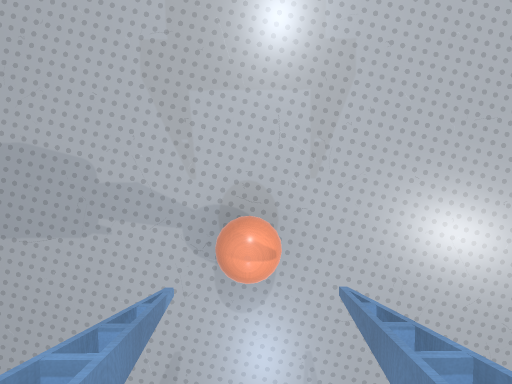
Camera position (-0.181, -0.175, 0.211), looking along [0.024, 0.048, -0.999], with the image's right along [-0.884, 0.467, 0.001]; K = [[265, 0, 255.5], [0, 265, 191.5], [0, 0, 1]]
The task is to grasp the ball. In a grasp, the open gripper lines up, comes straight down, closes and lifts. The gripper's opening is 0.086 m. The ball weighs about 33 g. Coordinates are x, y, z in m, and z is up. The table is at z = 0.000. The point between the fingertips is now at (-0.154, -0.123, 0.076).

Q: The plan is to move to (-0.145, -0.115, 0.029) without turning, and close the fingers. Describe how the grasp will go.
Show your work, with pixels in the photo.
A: Open fingertips: (188, 277) and (311, 277)
Their height above the table: 0.029 m
Way in: clear.
The fingers overlap it by 0.011 m from their tips.
They only catch its edge, so the first finger pushes it aside.
Answer: A finger catches its edge, and pushes it aside.

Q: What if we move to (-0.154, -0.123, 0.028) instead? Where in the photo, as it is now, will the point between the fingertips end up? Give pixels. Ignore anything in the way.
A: (256, 262)

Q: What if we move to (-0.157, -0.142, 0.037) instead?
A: (247, 239)
